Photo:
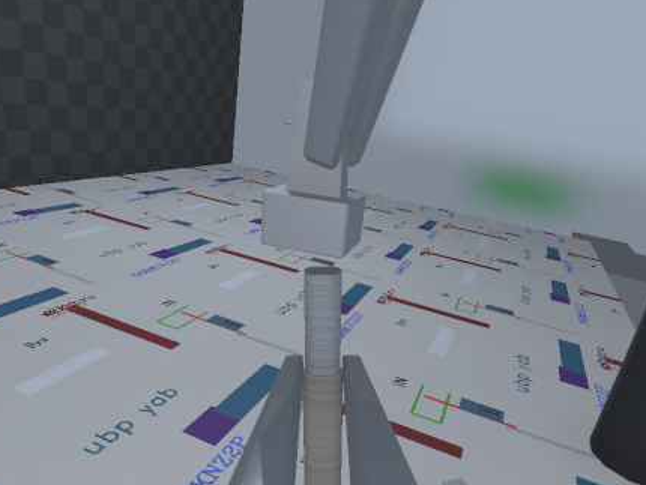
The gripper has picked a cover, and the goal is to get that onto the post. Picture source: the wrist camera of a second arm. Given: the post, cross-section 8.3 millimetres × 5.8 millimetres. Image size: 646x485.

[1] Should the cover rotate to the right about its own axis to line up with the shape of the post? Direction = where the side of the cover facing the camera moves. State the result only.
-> yes
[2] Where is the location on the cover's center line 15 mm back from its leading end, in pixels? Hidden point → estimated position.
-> (318, 173)
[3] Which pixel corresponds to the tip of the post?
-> (322, 270)
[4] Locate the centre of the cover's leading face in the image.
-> (312, 242)
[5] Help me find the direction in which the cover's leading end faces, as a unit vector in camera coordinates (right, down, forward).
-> [-0.09, 0.93, 0.36]
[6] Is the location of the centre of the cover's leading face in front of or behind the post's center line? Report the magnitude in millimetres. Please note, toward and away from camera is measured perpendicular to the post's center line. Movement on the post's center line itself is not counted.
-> behind, 3 mm
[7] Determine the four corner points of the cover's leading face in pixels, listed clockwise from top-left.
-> (258, 243), (287, 228), (361, 241), (342, 259)
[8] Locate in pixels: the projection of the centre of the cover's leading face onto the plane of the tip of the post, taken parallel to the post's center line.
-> (312, 266)
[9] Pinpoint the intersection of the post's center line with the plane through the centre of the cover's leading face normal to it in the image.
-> (322, 246)
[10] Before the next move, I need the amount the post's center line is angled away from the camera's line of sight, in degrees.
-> 71 deg
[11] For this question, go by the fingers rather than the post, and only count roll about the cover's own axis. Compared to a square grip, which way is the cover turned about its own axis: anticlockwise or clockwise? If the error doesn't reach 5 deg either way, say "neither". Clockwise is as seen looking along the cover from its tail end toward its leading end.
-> anticlockwise
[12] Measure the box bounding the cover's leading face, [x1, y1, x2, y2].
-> [258, 228, 361, 259]
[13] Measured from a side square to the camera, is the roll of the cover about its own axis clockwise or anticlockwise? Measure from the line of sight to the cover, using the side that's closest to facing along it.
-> clockwise
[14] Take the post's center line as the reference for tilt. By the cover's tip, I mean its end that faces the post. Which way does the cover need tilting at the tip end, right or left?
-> Right
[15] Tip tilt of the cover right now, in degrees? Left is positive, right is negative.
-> +5°
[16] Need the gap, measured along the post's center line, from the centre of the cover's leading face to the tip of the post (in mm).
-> 5 mm
